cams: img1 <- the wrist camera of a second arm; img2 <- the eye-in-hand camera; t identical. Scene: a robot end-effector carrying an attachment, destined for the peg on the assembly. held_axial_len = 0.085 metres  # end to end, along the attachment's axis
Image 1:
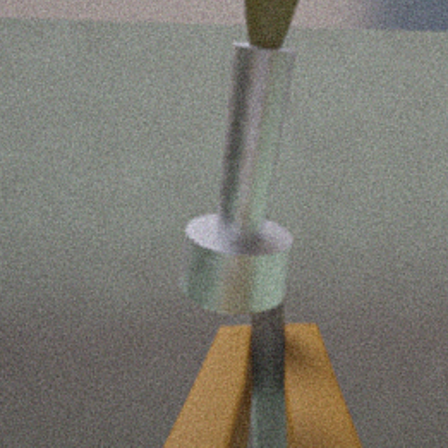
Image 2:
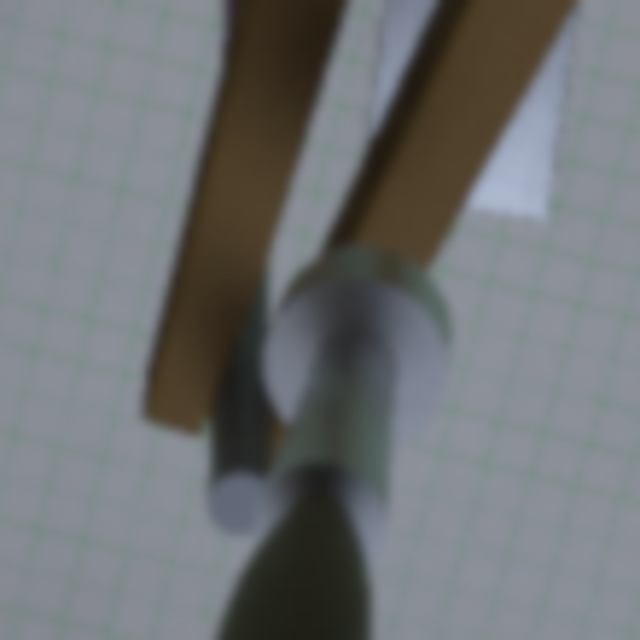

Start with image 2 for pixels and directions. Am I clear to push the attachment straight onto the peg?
No. Tilt the attachment's rear end 8 degrees to the right and 5 degrees further from the camera, pivoting on its leading end. Shift the attachment 11.6 mm to the left and 17.4 mm further from the camera. Then slide it straight on.
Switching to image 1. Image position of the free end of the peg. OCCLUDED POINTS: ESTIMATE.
[265, 250]
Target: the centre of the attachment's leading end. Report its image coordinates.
[232, 287]
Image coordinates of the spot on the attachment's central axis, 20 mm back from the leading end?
[250, 153]
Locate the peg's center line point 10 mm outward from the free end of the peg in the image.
[264, 195]
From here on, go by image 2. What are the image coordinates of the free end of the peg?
[241, 504]
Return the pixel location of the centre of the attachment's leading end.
[364, 330]
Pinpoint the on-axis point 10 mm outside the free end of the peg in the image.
[240, 570]
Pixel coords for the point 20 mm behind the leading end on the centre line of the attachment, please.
[342, 429]
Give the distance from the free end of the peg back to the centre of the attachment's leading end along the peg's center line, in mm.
2.3
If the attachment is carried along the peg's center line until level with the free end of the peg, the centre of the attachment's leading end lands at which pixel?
[362, 318]
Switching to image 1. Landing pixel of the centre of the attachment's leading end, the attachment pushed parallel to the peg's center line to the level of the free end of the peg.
[232, 302]
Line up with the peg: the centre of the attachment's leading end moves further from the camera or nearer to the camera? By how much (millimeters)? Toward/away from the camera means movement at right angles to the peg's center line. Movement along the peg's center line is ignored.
20.2 mm further
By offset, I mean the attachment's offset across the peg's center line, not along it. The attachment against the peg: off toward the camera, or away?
toward the camera
